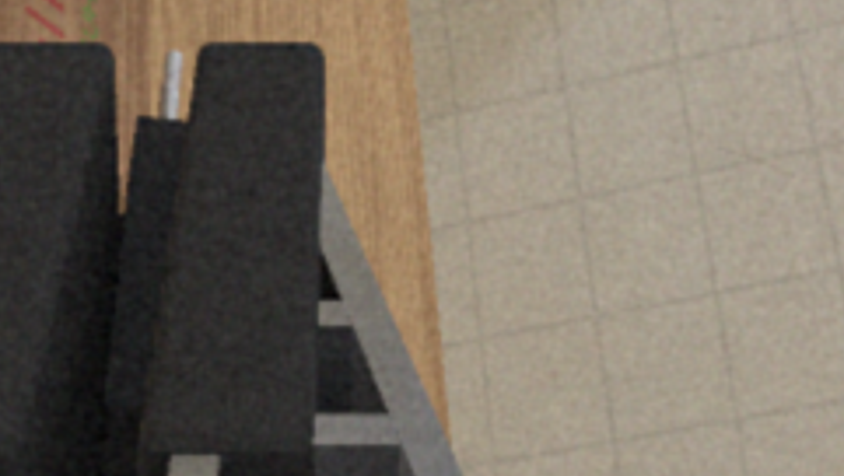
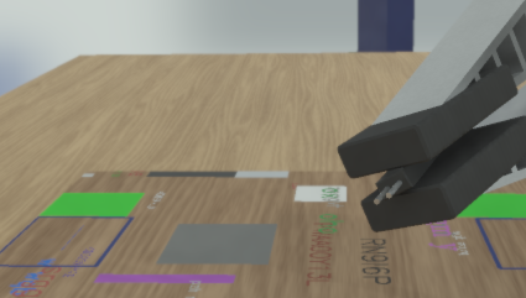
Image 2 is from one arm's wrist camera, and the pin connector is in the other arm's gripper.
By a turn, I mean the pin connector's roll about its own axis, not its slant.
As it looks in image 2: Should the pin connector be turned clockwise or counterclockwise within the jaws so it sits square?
clockwise

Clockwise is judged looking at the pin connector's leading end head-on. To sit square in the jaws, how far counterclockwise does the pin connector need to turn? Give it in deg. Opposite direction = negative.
-9

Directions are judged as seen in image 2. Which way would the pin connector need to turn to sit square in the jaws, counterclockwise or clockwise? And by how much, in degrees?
9° clockwise

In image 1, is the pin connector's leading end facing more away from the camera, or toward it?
away

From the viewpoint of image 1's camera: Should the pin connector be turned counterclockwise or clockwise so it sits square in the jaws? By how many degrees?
9° counterclockwise
